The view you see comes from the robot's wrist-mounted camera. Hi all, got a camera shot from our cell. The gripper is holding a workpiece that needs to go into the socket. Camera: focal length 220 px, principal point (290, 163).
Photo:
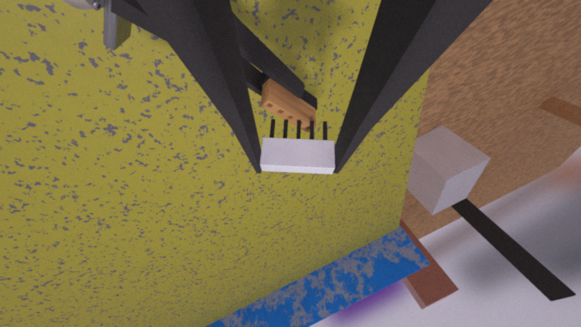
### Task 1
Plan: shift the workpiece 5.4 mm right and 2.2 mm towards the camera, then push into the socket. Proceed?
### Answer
Not yet. That move goes the wrong way. Tilt the workpiece's back end 2° right, pivoting on its leading end. Roll it 43° clockwise, as seen from its back end. Shift the workpiece 5.4 mm left and 2.2 mm towards the camera. Then push it straight in.
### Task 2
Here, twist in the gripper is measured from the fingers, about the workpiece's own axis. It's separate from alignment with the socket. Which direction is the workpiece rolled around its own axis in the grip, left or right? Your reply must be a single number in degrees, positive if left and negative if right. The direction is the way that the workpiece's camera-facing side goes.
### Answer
0
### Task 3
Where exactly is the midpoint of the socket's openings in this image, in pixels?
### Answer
(290, 118)
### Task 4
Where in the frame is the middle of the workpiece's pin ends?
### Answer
(299, 121)
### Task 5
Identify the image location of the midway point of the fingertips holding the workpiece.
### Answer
(297, 164)
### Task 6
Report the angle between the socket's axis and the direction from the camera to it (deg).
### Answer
54°
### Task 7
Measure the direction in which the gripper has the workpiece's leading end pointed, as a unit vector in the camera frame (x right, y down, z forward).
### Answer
[0.05, -0.92, 0.39]
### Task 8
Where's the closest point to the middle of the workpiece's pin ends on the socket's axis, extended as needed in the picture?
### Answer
(290, 119)
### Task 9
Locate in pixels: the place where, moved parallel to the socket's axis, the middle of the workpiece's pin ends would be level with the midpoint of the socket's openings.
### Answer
(299, 120)
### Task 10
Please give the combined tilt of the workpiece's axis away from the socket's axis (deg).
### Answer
3°
